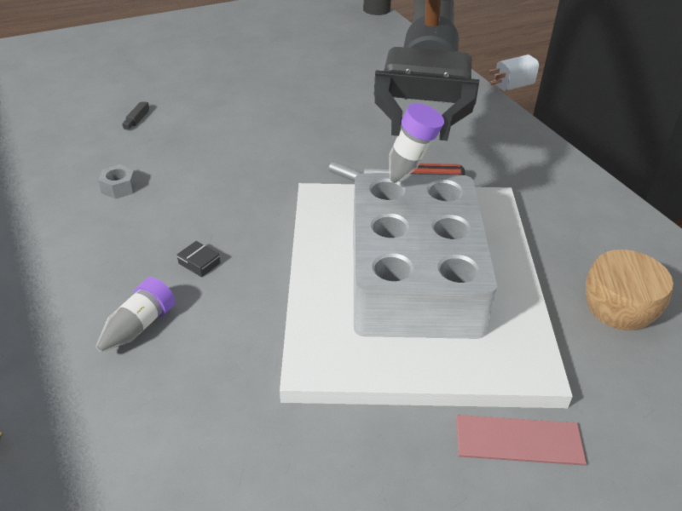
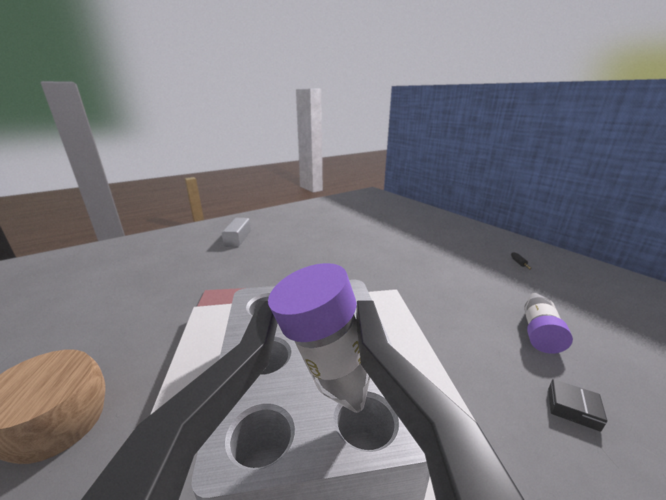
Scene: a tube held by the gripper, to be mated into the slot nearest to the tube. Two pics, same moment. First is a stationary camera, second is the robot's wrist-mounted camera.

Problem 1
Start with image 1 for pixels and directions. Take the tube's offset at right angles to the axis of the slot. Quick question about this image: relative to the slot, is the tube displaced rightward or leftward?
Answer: It's displaced rightward.
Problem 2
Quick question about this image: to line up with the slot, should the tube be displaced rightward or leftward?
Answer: It should be displaced leftward.
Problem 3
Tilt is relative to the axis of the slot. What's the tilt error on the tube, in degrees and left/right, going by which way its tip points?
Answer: 18° left
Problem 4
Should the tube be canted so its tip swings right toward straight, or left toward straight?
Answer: Right
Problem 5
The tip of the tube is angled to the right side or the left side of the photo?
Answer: It is angled to the left side.
